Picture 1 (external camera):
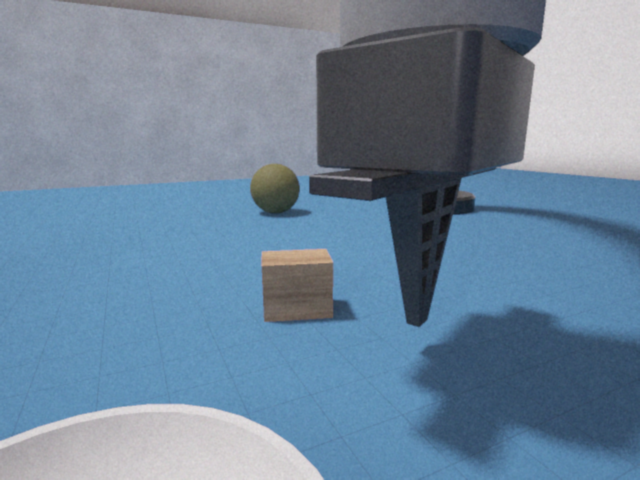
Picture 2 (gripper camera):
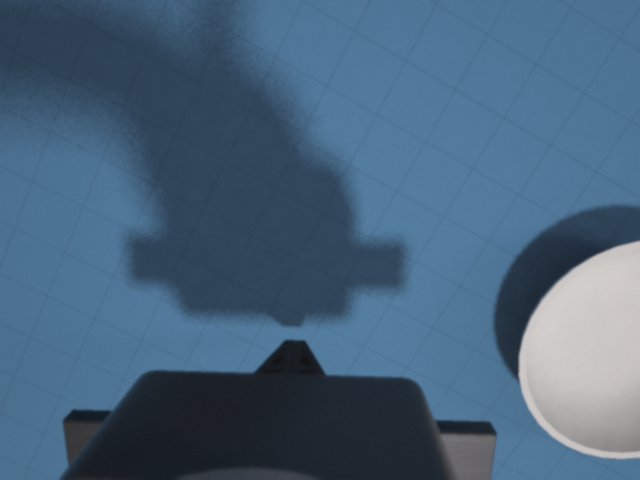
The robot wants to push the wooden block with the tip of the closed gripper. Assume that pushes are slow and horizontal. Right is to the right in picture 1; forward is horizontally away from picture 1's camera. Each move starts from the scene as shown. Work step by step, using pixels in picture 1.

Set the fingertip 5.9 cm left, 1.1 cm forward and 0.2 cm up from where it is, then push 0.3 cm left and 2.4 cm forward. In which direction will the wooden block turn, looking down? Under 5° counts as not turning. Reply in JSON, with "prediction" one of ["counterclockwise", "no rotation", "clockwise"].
Center of mass: (296, 283)
Path: (285, 307) to (283, 288)
Looking along the push, its line passes 0.8 cm left of the center of mass.
Pushing on the left turns it clockwise.
Answer: {"prediction": "clockwise"}

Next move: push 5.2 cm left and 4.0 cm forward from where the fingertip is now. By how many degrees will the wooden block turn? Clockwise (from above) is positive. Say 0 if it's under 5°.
Center of mass: (296, 283)
Path: (417, 321) to (301, 288)
The line of the push goes through the center of mass.
The fingertip meets that side 45° from head-on, so it slides along it, and the force ends up right of the center of mass.
That turns it counterclockwise.
Answer: -13

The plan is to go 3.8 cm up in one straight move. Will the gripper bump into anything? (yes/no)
Path of the gripper's tip: (417, 321) to (422, 237)
Height above the table: 1.4 cm to 5.2 cm
Nothing is in the way.
Answer: no

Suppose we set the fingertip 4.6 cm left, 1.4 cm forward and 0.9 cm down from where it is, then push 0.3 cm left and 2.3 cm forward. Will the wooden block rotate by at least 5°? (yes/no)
Center of mass: (296, 283)
Path: (312, 325) to (308, 305)
Looking along the push, its line passes 0.5 cm right of the center of mass.
Pushing on the right turns it counterclockwise.
Answer: yes

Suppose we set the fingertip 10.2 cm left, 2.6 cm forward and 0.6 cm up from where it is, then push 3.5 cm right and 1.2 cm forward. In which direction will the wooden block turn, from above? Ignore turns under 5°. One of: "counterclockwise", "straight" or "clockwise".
Center of mass: (296, 283)
Path: (200, 288) to (273, 279)
The line of the push goes through the center of mass.
That leaves almost no lever to turn it.
Answer: straight
